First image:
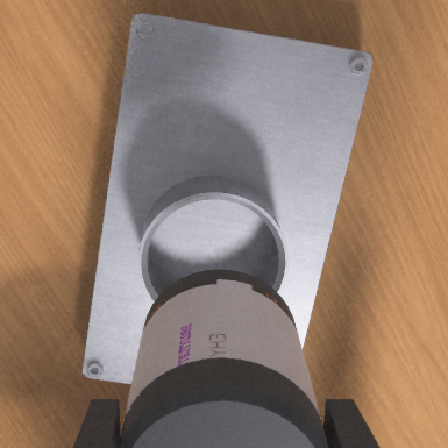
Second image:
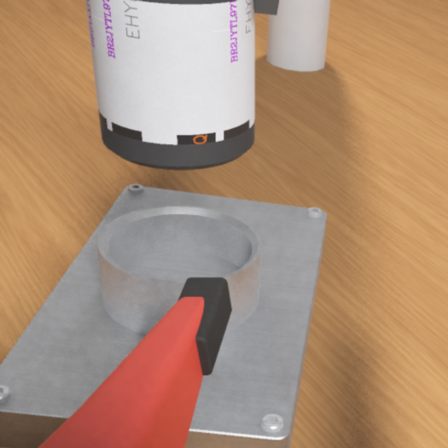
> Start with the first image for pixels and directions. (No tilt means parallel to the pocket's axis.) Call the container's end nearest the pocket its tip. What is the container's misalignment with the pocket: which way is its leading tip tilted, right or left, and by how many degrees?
Right, 2.4 degrees
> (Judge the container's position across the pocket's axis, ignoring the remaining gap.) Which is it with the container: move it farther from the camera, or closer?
Move it closer to the camera, 6.0 mm.
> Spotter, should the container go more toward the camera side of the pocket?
Yes
